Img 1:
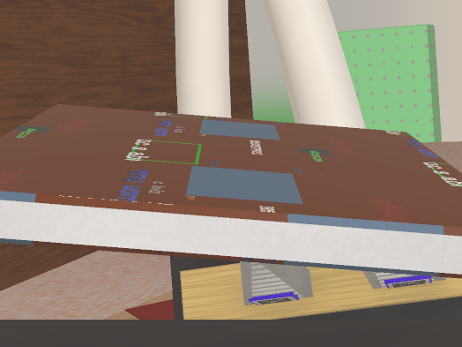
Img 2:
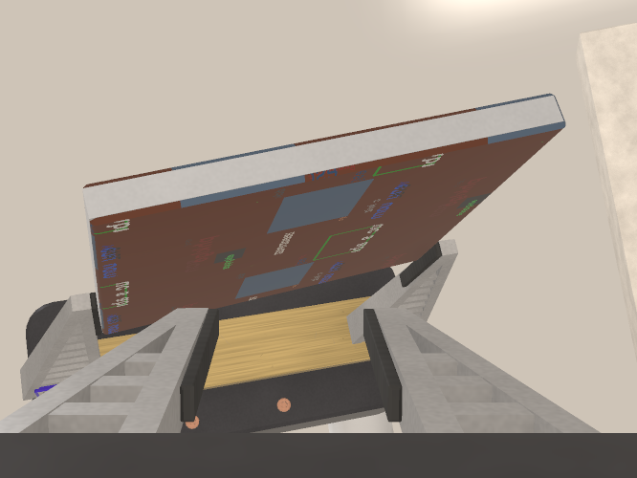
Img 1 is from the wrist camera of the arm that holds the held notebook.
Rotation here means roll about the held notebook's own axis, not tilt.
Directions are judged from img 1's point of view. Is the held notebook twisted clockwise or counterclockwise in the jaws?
clockwise
